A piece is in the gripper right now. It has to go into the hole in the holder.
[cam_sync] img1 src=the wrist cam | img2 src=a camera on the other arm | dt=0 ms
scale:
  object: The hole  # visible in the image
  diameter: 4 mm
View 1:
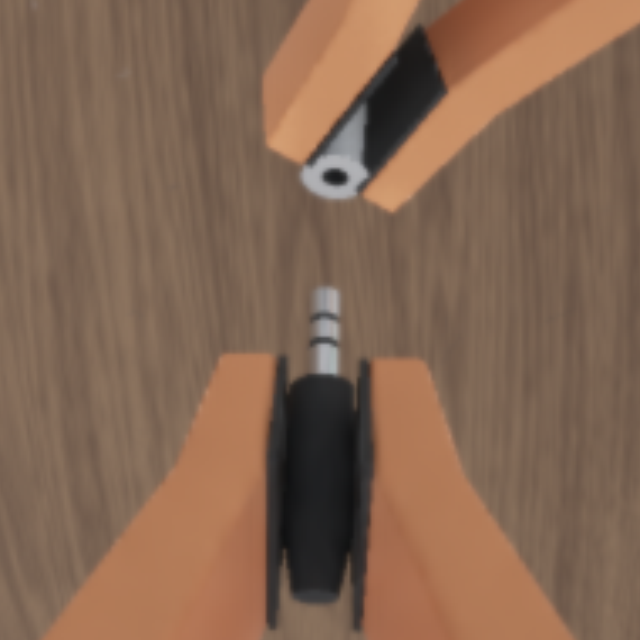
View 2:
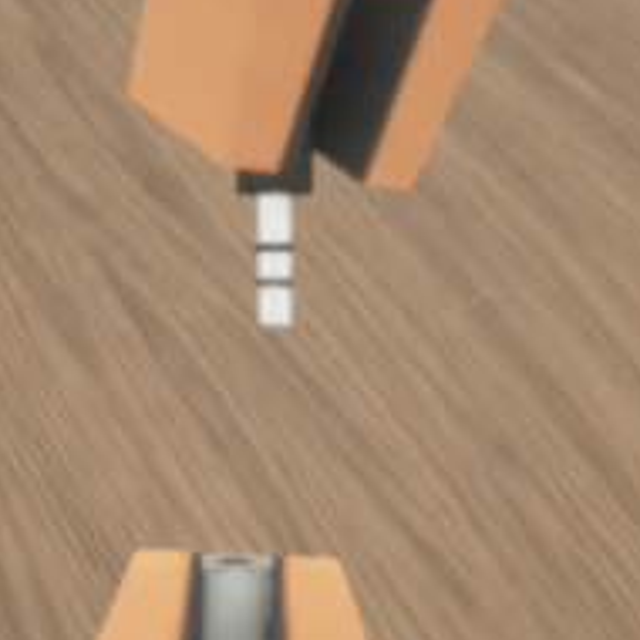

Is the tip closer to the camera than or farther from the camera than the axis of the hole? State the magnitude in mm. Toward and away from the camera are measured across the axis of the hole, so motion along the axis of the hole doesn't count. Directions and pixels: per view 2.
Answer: 6 mm closer

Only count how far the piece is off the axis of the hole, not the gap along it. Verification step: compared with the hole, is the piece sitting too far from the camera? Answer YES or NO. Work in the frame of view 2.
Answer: NO

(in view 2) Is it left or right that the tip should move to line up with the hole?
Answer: Left

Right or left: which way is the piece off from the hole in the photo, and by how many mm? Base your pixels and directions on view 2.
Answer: Right, 4 mm
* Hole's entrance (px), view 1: (335, 177)
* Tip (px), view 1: (325, 292)
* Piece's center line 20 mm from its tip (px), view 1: (320, 436)
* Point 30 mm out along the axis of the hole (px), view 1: (320, 357)
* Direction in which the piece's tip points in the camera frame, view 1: [0.02, -0.88, 0.47]
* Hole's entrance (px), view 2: (234, 561)
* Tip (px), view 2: (274, 329)
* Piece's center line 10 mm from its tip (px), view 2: (274, 230)
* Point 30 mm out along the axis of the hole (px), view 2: (237, 284)
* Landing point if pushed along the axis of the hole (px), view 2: (270, 573)
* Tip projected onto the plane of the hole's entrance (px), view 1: (338, 143)

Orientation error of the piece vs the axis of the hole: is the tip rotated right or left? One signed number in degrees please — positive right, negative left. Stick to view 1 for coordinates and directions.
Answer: -2

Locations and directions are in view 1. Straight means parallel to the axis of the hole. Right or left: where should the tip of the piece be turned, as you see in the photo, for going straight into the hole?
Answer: right
